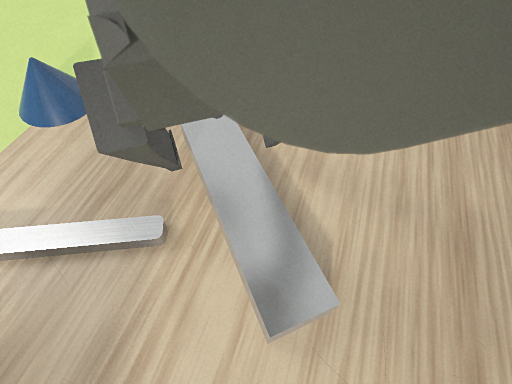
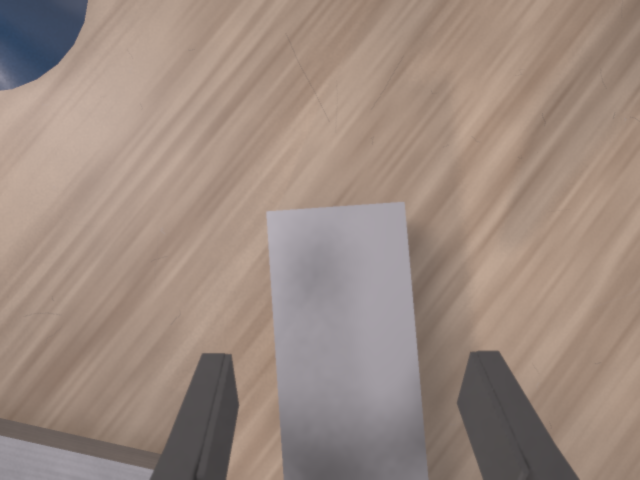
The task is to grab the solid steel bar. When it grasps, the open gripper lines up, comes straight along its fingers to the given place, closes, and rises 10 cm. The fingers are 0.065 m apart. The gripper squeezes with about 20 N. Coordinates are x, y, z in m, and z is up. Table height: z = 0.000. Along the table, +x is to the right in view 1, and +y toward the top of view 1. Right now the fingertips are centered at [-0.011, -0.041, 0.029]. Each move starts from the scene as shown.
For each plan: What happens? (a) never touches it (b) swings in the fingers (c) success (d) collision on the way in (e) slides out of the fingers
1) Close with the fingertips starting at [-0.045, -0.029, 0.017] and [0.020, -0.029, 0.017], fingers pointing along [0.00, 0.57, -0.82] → e
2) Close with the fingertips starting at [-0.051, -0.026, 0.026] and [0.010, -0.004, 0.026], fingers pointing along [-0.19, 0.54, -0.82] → e
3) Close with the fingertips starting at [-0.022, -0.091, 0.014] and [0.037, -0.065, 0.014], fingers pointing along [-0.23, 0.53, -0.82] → c
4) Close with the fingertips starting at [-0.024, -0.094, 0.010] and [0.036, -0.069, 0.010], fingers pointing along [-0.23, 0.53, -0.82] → c
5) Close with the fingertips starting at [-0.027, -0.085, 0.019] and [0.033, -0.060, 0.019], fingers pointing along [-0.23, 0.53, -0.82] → c
